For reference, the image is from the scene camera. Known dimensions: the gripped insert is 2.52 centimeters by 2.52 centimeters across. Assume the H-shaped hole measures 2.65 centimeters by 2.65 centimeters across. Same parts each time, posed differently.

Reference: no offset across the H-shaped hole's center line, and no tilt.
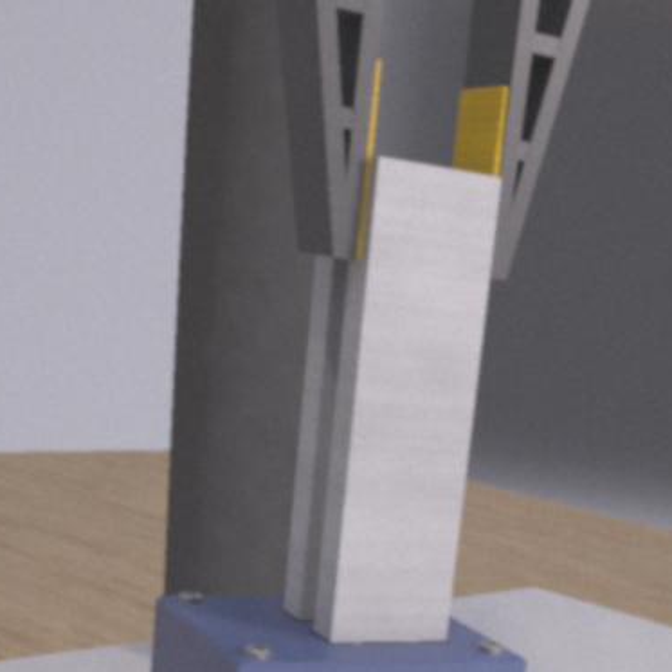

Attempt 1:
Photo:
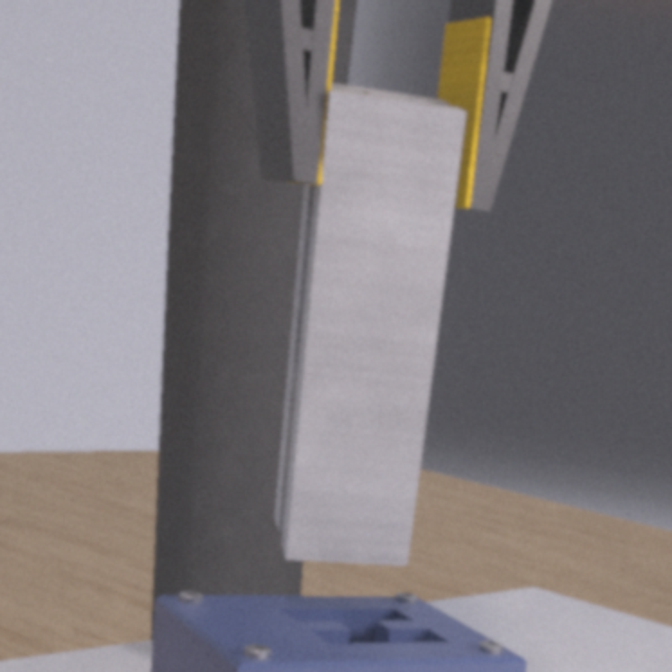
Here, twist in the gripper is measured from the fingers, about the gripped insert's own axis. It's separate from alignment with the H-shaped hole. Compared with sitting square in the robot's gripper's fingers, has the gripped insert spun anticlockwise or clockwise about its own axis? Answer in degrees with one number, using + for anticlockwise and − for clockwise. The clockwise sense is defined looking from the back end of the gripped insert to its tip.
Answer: -14

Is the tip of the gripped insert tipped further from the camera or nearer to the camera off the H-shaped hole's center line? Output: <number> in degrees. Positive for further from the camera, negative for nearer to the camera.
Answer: 9

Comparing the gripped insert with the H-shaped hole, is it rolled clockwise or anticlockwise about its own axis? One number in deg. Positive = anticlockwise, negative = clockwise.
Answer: -15

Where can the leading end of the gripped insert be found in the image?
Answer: (339, 541)

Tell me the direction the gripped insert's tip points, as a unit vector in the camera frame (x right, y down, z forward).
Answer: [-0.16, 0.91, 0.39]

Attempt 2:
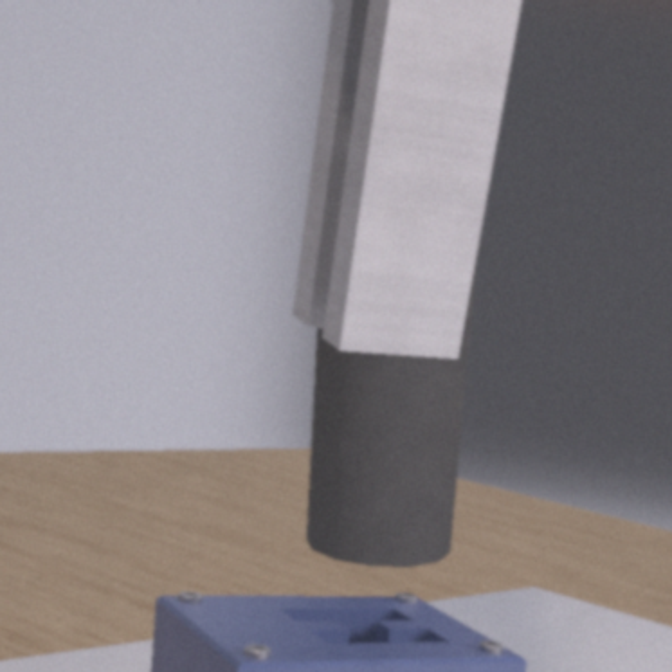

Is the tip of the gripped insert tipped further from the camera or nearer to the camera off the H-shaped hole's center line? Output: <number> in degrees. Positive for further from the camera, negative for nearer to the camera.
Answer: 10

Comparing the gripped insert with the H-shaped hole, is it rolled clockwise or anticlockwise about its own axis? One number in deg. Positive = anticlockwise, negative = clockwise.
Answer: 0

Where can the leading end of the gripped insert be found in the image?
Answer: (374, 336)

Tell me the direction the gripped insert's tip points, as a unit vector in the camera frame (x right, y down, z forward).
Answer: [-0.20, 0.90, 0.39]

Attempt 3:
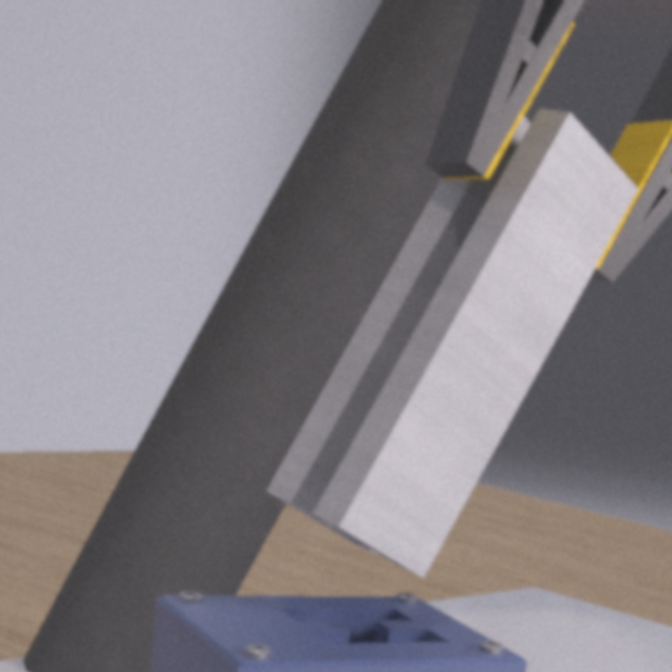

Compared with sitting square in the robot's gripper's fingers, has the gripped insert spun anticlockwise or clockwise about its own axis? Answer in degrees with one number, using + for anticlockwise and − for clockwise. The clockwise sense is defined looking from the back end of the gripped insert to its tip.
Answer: 14

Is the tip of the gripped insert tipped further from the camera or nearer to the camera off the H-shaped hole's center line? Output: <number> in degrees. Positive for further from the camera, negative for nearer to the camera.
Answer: -14

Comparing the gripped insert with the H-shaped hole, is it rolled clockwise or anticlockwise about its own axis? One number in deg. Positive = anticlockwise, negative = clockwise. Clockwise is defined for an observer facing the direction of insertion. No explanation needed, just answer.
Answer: 14

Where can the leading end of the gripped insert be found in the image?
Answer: (345, 534)

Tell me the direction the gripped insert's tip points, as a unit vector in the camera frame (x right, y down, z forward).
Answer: [-0.48, 0.88, -0.04]

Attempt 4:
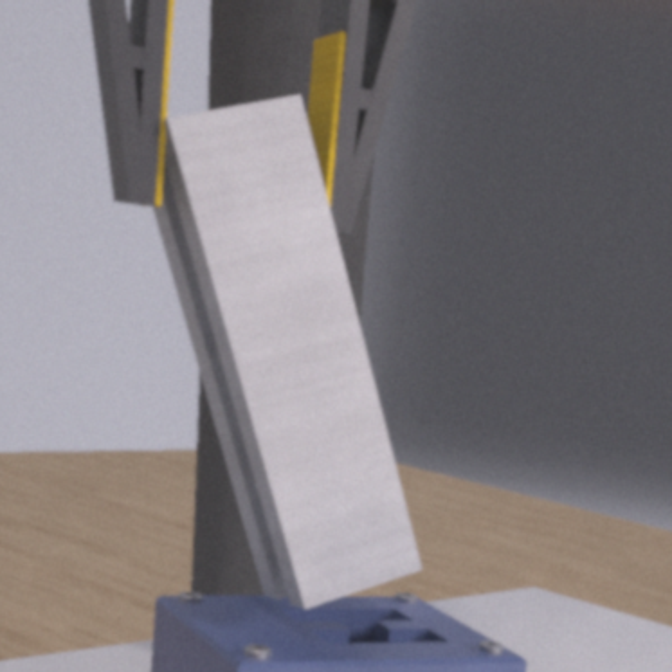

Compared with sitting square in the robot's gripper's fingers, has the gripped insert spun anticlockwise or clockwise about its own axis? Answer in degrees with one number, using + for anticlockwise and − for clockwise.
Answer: 3

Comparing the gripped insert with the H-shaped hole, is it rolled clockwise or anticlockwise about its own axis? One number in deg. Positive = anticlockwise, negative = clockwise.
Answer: -2

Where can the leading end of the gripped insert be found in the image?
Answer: (341, 582)

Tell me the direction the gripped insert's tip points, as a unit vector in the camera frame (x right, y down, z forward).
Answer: [0.22, 0.94, 0.27]

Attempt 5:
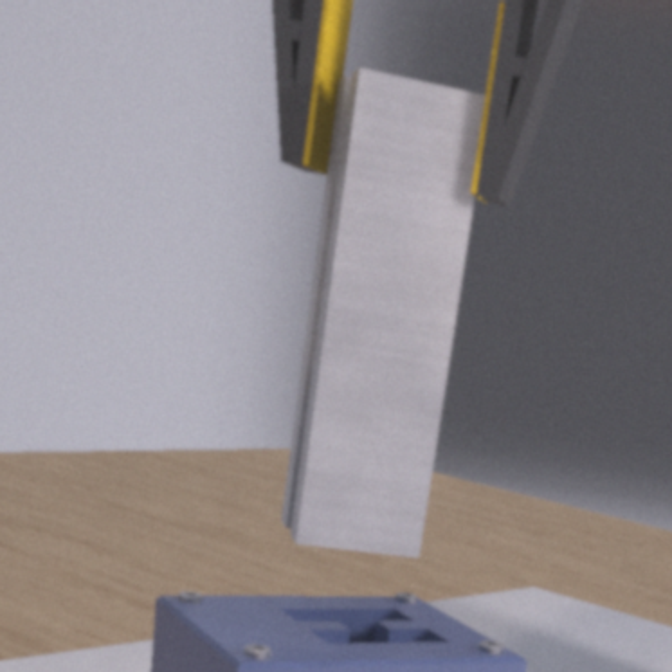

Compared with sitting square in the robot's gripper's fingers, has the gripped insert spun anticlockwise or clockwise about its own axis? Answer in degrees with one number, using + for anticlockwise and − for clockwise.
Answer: 23

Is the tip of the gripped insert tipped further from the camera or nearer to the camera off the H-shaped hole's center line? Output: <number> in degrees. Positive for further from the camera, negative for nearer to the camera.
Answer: -1

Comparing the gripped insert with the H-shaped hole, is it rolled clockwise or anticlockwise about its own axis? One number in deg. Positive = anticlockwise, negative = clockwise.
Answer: -14

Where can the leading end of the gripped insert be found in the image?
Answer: (348, 538)

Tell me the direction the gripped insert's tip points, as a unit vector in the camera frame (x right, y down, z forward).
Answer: [-0.17, 0.96, 0.22]

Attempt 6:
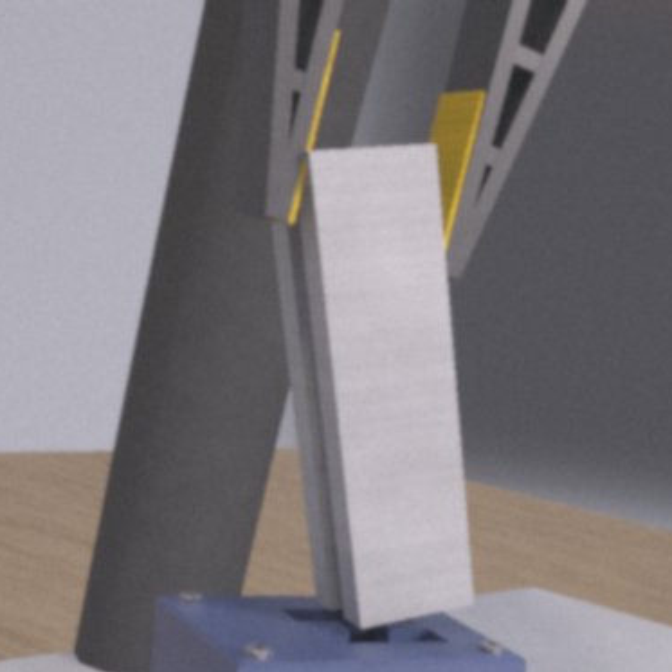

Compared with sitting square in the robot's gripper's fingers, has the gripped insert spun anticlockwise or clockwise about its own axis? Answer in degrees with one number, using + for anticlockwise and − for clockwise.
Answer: -2

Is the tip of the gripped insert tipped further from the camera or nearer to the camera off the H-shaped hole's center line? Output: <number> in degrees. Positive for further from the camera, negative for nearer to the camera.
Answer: 3

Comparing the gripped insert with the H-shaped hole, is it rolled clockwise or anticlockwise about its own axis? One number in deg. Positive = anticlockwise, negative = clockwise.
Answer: -1

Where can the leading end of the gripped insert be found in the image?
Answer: (393, 602)

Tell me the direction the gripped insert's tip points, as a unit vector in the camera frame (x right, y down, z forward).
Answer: [0.07, 0.95, 0.31]

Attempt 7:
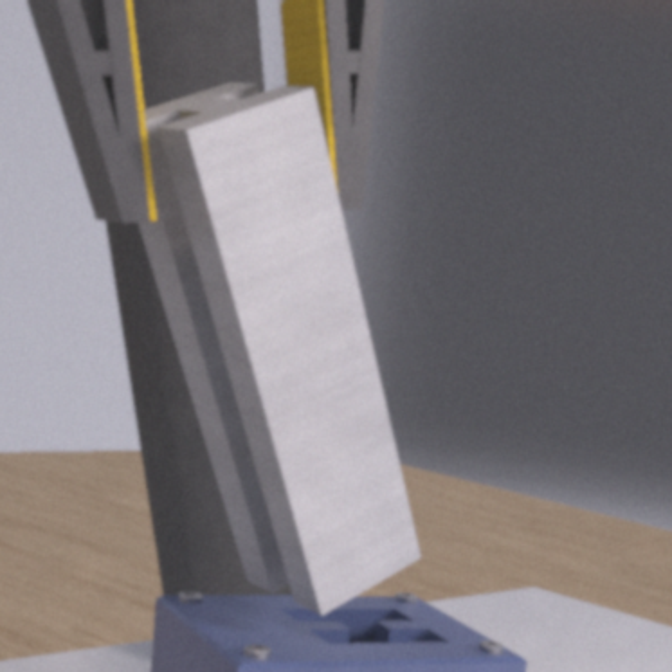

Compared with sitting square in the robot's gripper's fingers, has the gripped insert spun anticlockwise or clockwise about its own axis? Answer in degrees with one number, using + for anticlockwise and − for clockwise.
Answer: 14

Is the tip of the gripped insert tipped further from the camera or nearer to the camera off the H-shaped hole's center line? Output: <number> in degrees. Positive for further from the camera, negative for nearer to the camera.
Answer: 17

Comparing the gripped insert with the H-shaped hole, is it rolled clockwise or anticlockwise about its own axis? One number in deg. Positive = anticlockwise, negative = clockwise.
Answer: 14

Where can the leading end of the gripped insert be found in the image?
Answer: (333, 569)

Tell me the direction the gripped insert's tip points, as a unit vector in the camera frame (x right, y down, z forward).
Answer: [0.16, 0.83, 0.53]
